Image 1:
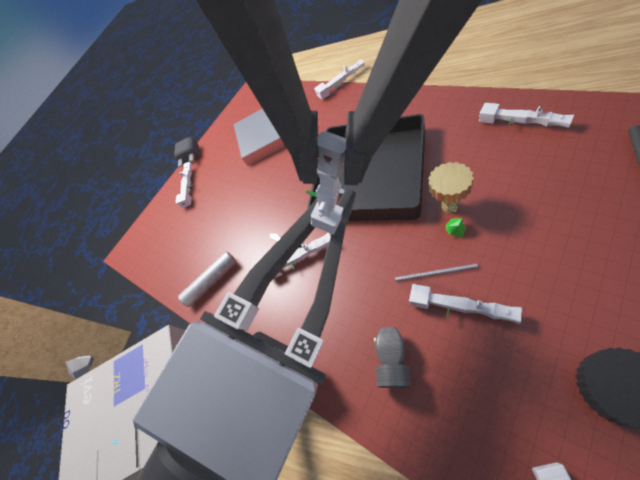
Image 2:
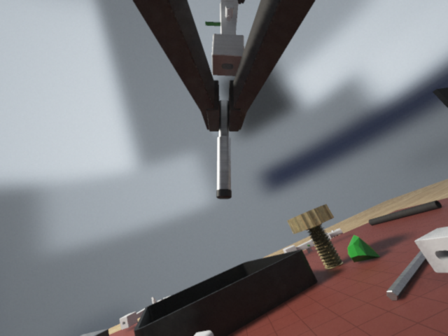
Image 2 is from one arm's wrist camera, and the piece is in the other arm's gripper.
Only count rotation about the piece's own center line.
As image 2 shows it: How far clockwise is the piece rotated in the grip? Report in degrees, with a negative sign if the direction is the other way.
-21.8
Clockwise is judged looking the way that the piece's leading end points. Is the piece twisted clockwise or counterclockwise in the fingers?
Clockwise
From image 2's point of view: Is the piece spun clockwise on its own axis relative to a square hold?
No
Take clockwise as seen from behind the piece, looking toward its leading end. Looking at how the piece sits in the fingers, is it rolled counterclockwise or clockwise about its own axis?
Clockwise
